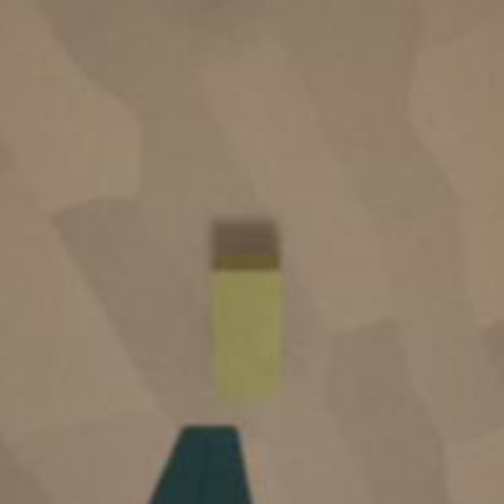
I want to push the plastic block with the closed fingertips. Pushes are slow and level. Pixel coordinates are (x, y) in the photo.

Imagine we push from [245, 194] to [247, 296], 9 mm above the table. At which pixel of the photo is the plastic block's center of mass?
[247, 327]

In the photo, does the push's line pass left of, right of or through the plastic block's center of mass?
Through it

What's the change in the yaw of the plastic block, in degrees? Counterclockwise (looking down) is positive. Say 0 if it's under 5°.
0
